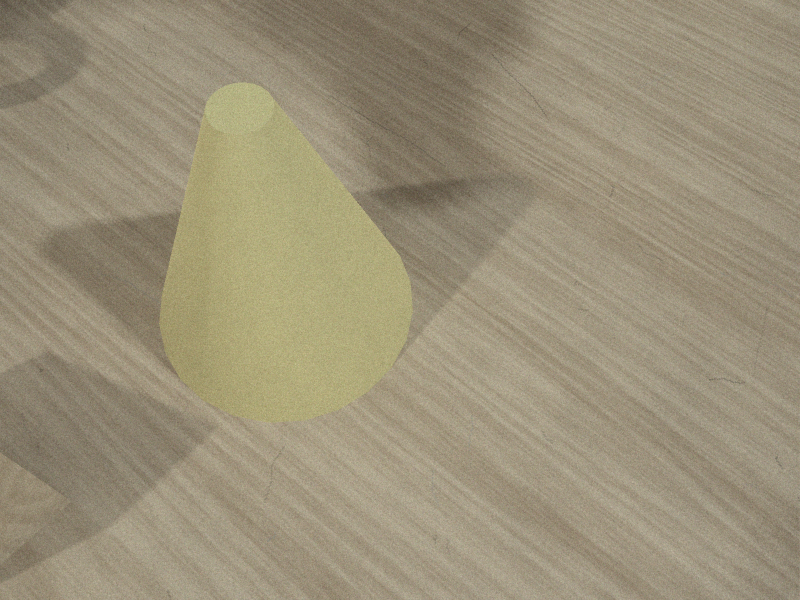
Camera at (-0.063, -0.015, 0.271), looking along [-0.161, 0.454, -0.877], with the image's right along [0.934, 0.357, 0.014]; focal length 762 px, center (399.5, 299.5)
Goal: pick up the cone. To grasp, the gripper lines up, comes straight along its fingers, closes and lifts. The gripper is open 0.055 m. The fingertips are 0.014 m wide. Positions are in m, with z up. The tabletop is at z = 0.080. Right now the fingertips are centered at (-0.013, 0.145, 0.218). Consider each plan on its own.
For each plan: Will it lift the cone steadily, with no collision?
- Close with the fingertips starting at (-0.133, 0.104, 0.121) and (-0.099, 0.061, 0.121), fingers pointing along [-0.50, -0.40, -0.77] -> No.
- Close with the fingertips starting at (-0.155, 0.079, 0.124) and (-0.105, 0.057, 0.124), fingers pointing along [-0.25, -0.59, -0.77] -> Yes.
